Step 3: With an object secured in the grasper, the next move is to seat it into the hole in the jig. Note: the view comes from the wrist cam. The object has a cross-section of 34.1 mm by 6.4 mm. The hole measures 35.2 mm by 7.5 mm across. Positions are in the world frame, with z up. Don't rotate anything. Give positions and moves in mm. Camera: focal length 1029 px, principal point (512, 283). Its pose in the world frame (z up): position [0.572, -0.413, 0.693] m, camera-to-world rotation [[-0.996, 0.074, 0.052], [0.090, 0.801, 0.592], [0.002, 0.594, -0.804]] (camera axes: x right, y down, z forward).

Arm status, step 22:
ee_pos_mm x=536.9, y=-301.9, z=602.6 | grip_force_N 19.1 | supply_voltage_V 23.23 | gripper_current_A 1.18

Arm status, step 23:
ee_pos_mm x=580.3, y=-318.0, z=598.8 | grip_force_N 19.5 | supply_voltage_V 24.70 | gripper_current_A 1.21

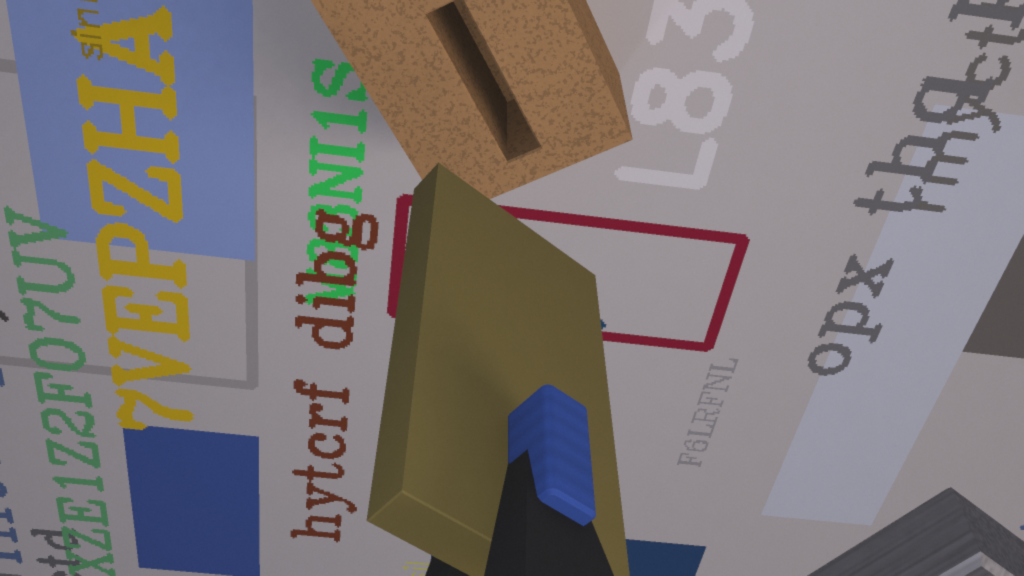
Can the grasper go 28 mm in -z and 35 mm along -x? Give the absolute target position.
x=545.3, y=-318.0, z=570.8

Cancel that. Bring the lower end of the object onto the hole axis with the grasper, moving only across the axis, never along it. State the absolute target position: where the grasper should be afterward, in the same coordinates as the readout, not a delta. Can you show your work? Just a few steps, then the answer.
Now at x=580.3, y=-318.0, z=598.8
Move by x=3.9, y=-6.4, z=0.0
x: 580.3 + 3.9 = 584.2
y: -318.0 - 6.4 = -324.4
z: 598.8 + 0.0 = 598.8
Final answer: x=584.2, y=-324.4, z=598.8
